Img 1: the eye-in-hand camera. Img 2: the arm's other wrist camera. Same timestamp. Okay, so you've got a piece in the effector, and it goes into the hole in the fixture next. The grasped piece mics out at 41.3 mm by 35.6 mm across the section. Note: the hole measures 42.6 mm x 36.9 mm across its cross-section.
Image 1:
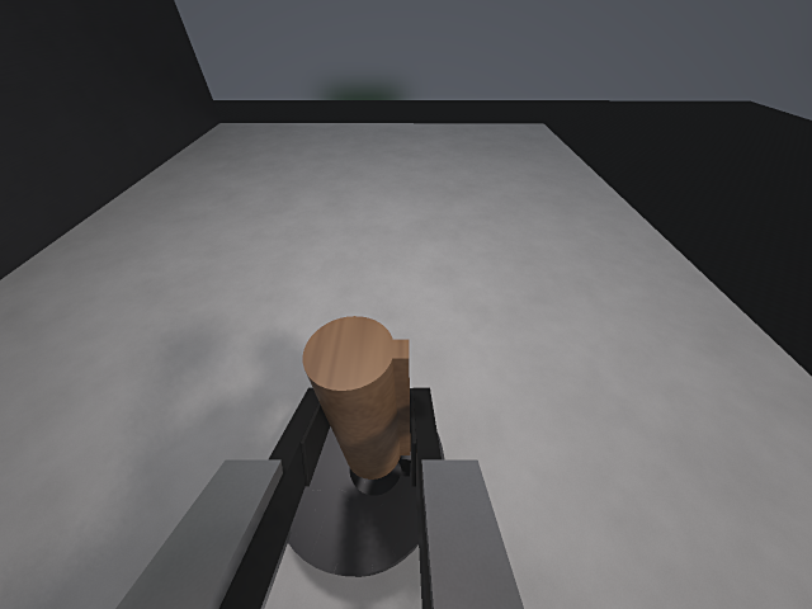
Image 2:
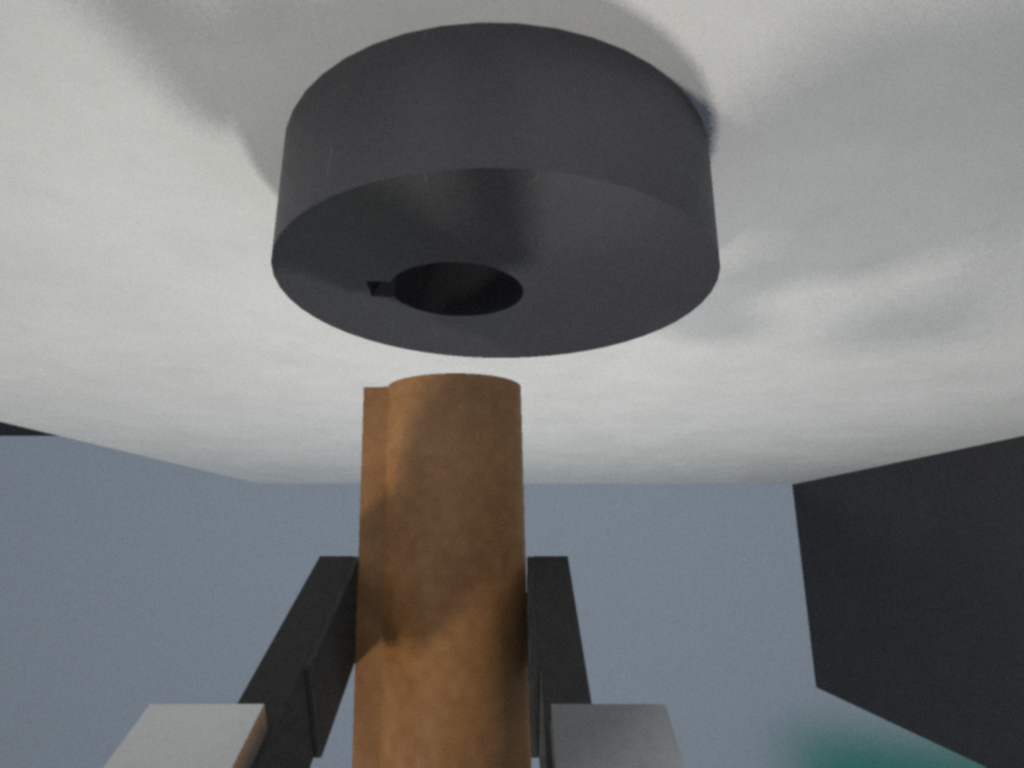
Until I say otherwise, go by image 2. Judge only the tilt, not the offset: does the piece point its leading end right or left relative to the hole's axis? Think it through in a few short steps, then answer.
Leading end at (455, 388)
50 mm back along its center line: (455, 583)
If it were straight, that would be at (450, 583)
The difference has a component of 5.5 px right
At about 4.02 px/mm, that's 5.5 / 4.02 = 1.4 mm
Its tail end leans asin(1.4 / 50) = 2° that way, so its leading end points left
=> Left
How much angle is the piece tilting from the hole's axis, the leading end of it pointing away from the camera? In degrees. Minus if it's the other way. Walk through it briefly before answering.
If it were straight, the piece would be seen about 76° from end-on
It's seen about 78° from end-on
Its tail end leans 78 - 76 = 2° away from the camera, so its leading end points towards the camera
=> -2
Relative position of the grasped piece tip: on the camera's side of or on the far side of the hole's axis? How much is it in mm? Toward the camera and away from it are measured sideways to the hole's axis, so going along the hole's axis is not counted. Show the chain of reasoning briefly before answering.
Image 2: leading end at (455, 388), hole at (457, 292)
Image 1: leading end at (373, 448), hole at (375, 464)
Let g be the gap along the axis, d the offset away from image 2's camera, and s the offset to the right in image 2
s ≈ 0.1 mm
In image 2 it looks 25.8 mm out along the axis: 0.92 g + 0.4 d = 25.8
In image 1 it looks 9.4 mm out along the axis: 0.27 g + 0.89 d + 0.37 s = 9.4
Solving: g = 27.0 mm, d = 2.3 mm
=> Far side, 2.3 mm
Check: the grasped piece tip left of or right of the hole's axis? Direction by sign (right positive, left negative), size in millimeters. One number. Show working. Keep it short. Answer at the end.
Leading end at (455, 388), hole at (457, 292)
Gap along the axis ≈ 27.1 mm
Pushed straight in, it lands at (457, 295)
Its miss has a component of 0.2 px right
Scale that way ≈ 3.6 px/mm
Offset = 0.2 / 3.6 = 0.1 mm
=> +0.1
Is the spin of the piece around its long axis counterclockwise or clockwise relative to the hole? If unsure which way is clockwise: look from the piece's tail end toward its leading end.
Counterclockwise
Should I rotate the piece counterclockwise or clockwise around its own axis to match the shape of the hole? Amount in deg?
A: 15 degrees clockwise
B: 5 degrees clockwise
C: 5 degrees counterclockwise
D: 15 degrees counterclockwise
B
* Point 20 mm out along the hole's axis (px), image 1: (373, 455)
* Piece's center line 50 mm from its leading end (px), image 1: (364, 412)
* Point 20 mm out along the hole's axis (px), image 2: (455, 360)
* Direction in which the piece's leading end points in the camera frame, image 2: [-0.02, -0.98, 0.22]
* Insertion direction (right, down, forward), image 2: [0.00, -0.97, 0.26]
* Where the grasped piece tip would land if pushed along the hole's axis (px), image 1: (376, 461)
